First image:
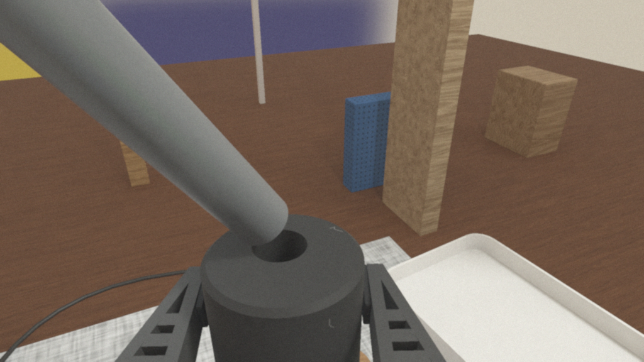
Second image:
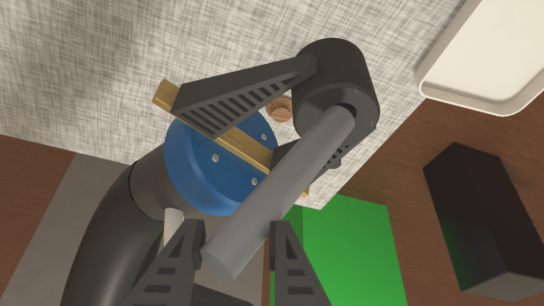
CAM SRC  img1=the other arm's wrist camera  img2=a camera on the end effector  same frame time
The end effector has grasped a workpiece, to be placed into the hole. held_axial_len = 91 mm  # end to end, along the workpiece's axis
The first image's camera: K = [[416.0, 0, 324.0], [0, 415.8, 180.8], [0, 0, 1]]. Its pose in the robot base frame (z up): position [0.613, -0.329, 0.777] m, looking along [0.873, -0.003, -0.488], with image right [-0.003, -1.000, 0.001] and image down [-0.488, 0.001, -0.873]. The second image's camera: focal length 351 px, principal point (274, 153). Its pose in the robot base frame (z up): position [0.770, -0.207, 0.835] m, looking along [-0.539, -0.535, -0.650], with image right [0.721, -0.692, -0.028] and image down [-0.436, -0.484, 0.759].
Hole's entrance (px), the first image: (279, 245)
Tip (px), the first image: (263, 220)
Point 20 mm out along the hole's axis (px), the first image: (275, 182)
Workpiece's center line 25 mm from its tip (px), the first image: (209, 169)
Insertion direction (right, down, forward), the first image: [0.00, 0.89, 0.45]
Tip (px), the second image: (339, 119)
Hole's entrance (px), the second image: (341, 114)
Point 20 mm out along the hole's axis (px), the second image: (346, 143)
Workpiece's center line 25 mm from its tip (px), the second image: (313, 150)
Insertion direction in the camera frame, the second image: [0.00, -0.74, 0.67]
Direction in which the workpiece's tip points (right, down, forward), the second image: [0.57, -0.60, 0.56]
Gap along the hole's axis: 7.5 mm
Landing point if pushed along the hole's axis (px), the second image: (337, 109)
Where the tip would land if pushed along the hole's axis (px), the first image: (265, 242)
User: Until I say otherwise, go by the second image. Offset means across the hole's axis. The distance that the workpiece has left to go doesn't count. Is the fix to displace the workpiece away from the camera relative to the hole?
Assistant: Yes
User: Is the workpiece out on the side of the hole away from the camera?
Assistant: No
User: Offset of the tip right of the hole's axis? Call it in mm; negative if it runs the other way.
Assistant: -0.9
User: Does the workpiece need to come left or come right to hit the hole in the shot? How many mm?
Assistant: Right, 0.9 mm
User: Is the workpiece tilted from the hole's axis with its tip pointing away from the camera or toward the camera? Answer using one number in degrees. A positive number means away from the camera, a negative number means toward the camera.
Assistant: 11.3
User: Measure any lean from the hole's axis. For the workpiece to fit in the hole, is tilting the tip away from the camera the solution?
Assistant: No
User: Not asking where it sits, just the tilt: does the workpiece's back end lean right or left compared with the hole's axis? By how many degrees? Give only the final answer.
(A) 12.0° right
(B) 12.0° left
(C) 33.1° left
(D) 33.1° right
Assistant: C
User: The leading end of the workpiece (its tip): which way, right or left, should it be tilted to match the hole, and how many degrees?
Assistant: Left, 33.1°
